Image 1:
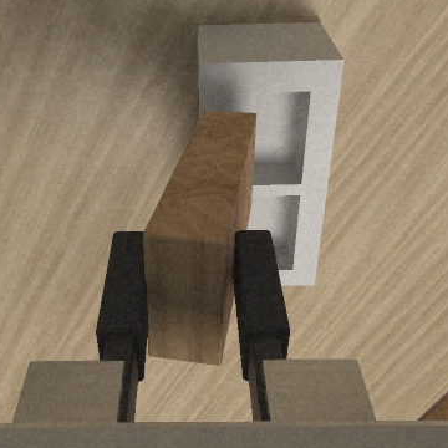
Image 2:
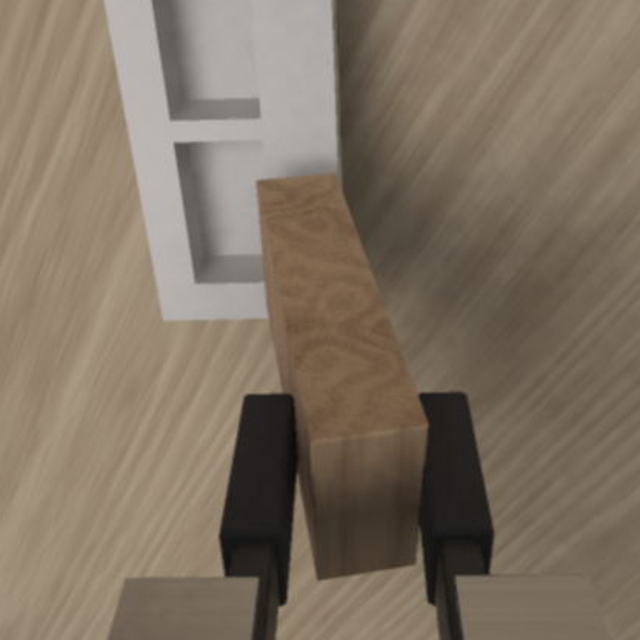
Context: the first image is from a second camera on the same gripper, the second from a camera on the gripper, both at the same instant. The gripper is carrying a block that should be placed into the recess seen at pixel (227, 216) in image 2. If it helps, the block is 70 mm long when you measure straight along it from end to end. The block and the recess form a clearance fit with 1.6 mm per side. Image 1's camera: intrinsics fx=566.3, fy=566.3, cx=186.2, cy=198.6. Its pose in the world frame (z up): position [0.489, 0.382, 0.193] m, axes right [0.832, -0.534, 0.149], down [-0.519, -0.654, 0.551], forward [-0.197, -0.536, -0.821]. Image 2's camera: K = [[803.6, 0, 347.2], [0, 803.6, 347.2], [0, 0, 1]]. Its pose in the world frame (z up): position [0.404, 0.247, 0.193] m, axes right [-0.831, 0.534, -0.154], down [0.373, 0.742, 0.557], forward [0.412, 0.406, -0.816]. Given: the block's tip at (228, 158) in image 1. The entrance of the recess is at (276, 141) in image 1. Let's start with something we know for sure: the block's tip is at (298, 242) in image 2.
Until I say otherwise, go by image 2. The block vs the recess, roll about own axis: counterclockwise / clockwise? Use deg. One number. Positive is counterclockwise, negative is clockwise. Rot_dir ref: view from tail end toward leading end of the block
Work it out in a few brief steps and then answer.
Across its leading end, its midline runs from (261, 246) to (335, 238)
Matched to the recess, that would run from (261, 246) to (335, 237)
So it's rolled about 1° clockwise
Final answer: -1
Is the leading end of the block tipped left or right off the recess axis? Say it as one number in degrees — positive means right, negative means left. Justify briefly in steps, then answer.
Leading end at (298, 242)
50 mm back along its center line: (343, 411)
If it were straight, that would be at (281, 390)
The difference has a component of 66.3 px right
At about 6.45 px/mm, that's 66.3 / 6.45 = 10.3 mm
Its tail end leans asin(10.3 / 50) = 12° that way, so its leading end points left
Final answer: -12
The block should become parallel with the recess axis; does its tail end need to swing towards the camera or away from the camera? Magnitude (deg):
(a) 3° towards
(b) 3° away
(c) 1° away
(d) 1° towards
a
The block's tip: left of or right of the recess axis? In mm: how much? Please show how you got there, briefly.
Leading end at (298, 242), recess at (227, 216)
Gap along the axis ≈ 11.9 mm
Pushed straight in, it lands at (301, 217)
Its miss has a component of 73.1 px right
Scale that way ≈ 4.68 px/mm
Offset = 73.1 / 4.68 = 15.6 mm
Final answer: 15.6 mm right
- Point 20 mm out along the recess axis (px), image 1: (285, 173)
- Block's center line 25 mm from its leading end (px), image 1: (216, 197)
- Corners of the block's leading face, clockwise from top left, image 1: (204, 109), (257, 112), (251, 205), (203, 200)
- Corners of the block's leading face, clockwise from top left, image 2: (255, 179), (334, 171), (336, 297), (266, 305)
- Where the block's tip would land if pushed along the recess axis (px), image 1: (226, 140)
